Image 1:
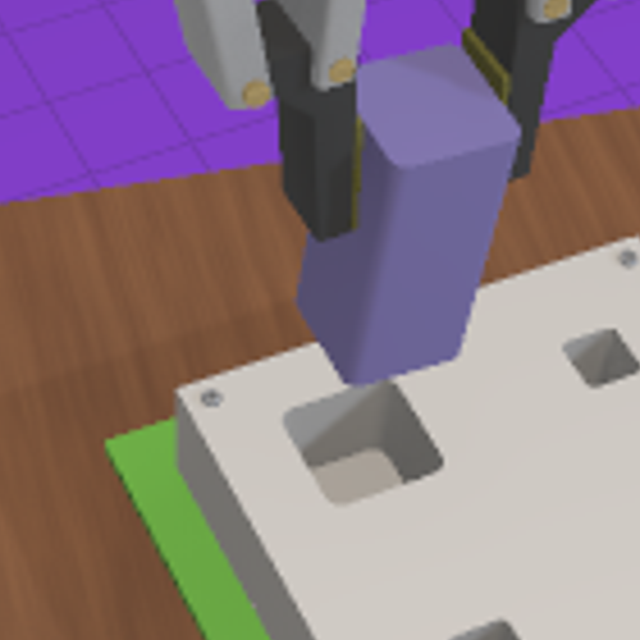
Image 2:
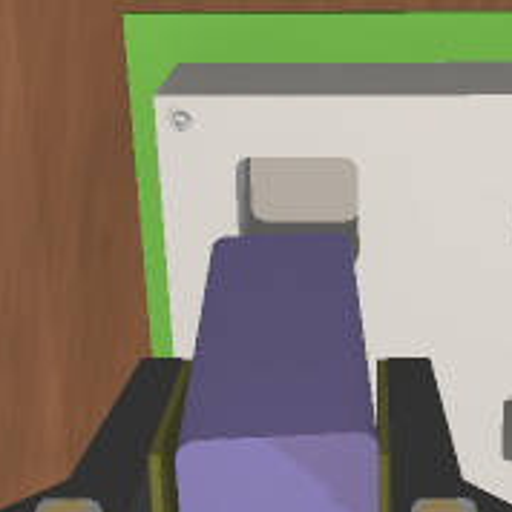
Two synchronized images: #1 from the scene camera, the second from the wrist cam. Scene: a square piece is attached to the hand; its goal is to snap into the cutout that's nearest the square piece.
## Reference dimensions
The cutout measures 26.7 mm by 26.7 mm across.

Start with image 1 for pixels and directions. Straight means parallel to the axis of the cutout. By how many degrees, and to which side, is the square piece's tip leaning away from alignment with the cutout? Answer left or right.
4 degrees, left
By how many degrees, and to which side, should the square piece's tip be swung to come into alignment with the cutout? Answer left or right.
4 degrees, right
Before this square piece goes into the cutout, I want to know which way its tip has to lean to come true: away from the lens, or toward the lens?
Away from the lens
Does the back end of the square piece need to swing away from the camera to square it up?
No
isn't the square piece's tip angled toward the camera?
yes
